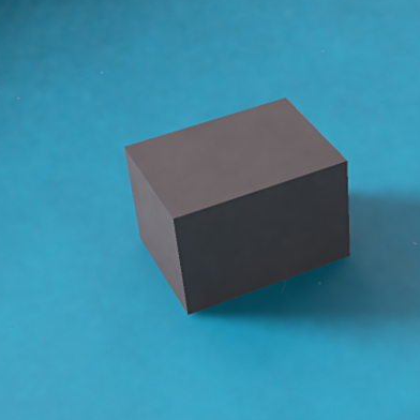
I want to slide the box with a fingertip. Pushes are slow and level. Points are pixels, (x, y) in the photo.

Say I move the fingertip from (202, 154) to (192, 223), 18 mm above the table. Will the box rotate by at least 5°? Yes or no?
Yes
